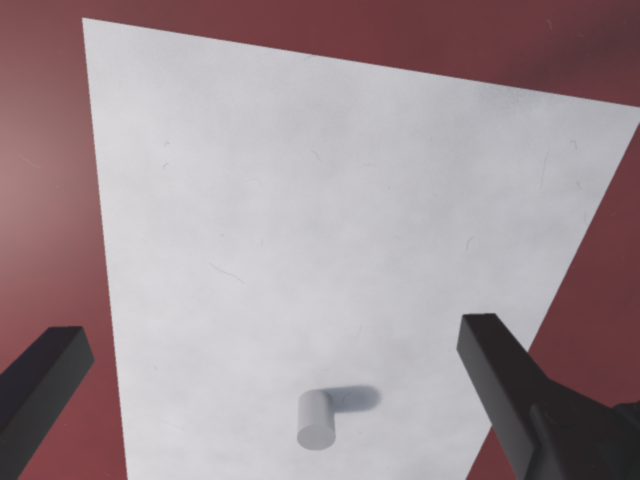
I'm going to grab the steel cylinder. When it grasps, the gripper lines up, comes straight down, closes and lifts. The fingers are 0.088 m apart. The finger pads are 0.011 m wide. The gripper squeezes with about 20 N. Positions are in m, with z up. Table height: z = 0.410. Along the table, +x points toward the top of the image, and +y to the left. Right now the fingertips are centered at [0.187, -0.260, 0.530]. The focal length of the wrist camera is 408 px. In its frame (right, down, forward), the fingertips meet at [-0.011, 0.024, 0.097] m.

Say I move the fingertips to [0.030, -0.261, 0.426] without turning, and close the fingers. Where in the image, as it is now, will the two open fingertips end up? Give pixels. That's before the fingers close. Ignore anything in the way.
[230, 424] and [368, 419]

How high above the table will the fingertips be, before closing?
0.016 m

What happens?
It's held firmly, and lifts cleanly.

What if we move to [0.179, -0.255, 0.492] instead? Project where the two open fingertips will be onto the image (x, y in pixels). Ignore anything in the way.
[134, 283] and [402, 275]

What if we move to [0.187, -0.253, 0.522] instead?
[73, 324] and [420, 313]

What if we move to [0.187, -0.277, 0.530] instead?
[159, 345] and [529, 333]

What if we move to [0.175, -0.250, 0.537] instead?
[41, 408] and [417, 395]

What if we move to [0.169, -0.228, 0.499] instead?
[50, 325] and [322, 317]

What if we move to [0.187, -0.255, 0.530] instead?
[67, 344] and [437, 333]

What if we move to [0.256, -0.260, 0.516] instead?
[33, 17] and [489, 7]

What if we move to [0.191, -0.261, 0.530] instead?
[87, 332] and [463, 320]
